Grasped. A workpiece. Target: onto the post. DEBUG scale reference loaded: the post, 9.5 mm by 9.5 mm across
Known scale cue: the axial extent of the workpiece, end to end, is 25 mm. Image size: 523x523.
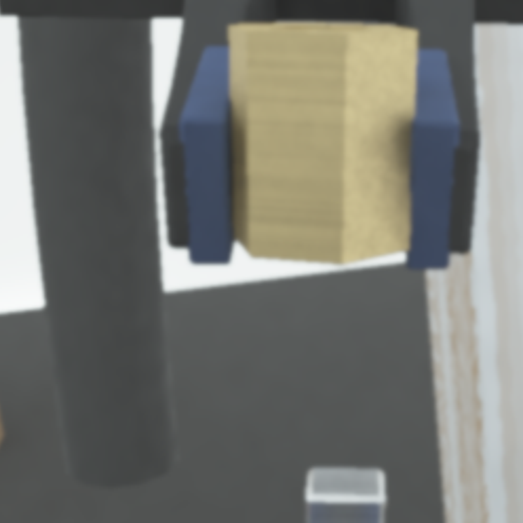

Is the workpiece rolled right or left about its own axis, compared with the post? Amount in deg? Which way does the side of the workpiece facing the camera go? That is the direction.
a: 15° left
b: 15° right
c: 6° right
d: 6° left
a
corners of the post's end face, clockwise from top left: (313, 467), (378, 469), (379, 495), (311, 494)
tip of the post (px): (345, 481)
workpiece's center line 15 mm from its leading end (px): (320, 117)
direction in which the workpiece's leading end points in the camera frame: [-0.01, 0.94, 0.35]
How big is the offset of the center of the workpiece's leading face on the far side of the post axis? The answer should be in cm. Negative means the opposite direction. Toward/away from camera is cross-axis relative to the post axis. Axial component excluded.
0.52
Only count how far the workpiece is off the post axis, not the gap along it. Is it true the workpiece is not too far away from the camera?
No
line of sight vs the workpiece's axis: 78°
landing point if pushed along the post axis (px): (316, 464)
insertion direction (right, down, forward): [-0.01, 0.94, 0.35]
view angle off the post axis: 67°
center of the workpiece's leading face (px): (319, 245)
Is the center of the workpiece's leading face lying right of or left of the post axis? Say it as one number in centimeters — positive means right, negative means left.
-0.37
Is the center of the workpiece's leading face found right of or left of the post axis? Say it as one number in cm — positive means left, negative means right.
0.37
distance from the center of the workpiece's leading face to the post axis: 0.64 cm
